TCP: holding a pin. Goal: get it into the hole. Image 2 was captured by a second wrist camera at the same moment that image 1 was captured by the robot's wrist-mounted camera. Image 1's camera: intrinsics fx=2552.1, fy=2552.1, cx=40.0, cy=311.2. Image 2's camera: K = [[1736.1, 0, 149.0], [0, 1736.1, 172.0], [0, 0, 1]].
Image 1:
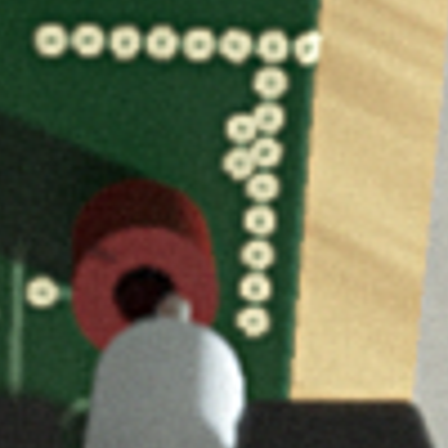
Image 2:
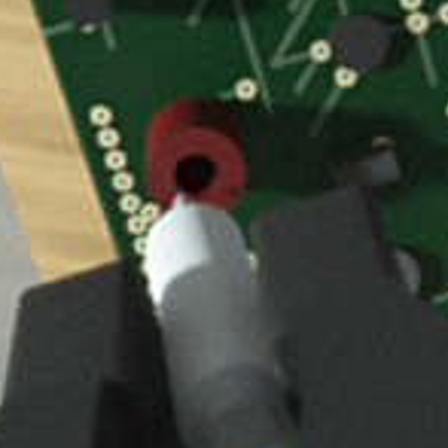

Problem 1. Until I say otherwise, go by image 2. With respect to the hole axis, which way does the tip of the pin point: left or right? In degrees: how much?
Left, 4°
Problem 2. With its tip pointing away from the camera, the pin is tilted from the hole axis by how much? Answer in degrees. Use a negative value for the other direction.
1
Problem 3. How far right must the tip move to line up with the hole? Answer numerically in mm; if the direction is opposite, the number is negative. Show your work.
Tip at [181, 195], hole at [196, 174]
Gap along the axis ≈ 2.0 mm
Pushed straight in, it lands at [180, 188]
Its miss has a component of 15.7 px left
Scale that way ≈ 10.23 px/mm
Offset = 15.7 / 10.23 = 1.5 mm
=> 1.5
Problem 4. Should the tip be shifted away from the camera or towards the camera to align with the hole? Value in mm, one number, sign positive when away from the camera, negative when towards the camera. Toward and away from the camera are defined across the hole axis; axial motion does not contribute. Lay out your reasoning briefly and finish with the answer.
Image 2: tip at [181, 195], hole at [196, 174]
Image 1: tip at [174, 295], hole at [145, 296]
Let g be the gap along the axis, d the offset away from image 2's camera, and s the offset to the right in image 2
s ≈ -1.5 mm
In image 2 it looks 1.9 mm out along the axis: 0.34 g + 0.94 d + 0.01 s = 1.9
In image 1 it looks 0.2 mm out along the axis: 0.36 g - 0.86 d - 0.36 s = 0.2
Solving: g = 2.1 mm, d = 1.3 mm
=> -1.3
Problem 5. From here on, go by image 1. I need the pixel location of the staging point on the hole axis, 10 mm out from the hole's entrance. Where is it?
[151, 354]
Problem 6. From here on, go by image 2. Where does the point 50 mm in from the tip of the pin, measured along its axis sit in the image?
[242, 429]
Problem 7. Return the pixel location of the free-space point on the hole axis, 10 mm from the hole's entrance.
[198, 211]
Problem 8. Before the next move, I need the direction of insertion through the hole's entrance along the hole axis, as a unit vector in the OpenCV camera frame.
[0.00, -0.34, 0.94]
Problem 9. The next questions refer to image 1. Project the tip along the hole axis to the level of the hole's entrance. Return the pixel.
[173, 284]
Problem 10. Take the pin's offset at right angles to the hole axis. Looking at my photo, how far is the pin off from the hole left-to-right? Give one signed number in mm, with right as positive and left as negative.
+1.9 mm
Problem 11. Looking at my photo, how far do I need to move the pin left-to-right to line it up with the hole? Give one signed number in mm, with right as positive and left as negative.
-1.9 mm
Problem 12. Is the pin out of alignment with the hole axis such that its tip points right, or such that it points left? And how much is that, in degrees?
Right, 4°
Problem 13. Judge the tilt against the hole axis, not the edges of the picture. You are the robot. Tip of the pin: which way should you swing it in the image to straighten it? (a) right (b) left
b
